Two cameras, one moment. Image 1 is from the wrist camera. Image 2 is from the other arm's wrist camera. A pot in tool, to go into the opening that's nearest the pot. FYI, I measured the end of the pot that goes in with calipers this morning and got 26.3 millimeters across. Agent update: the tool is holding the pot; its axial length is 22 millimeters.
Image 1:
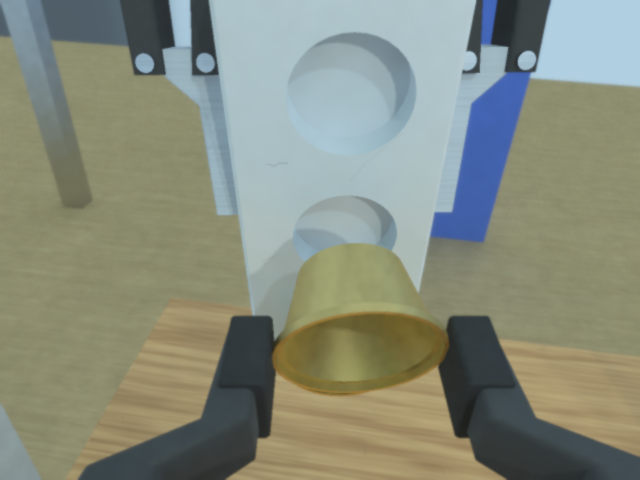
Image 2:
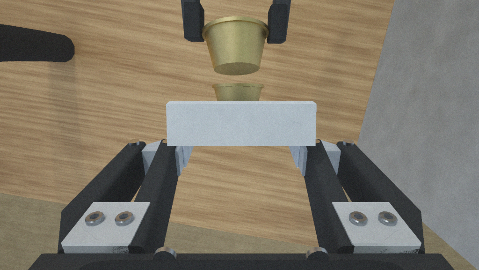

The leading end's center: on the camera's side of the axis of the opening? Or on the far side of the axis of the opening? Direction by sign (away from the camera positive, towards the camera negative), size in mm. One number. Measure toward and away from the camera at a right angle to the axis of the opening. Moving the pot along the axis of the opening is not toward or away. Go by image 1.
-4
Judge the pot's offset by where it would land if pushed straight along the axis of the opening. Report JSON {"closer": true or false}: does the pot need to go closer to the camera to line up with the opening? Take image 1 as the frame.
{"closer": false}
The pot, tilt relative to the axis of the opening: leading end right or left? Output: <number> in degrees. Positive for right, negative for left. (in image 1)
-1.0
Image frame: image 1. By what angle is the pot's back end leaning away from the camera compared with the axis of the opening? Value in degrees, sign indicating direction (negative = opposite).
9.0
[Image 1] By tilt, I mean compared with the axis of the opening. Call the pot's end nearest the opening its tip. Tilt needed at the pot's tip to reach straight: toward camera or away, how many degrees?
Away, 9.0°
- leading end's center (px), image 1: (350, 276)
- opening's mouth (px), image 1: (344, 237)
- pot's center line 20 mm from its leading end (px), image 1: (359, 349)
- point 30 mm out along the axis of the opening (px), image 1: (352, 321)
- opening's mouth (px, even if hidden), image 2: (237, 102)
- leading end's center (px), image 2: (236, 69)
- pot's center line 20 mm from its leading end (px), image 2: (235, 35)
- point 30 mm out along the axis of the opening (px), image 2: (237, 50)
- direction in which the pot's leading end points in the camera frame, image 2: [0.03, 1.00, -0.05]
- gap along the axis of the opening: 19 mm
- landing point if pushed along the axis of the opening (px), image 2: (236, 102)
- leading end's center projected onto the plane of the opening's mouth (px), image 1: (346, 227)
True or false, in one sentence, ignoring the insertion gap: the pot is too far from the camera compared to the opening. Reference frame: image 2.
False, it is not too far from the camera.
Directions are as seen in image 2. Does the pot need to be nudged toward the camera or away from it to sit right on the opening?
Away from it
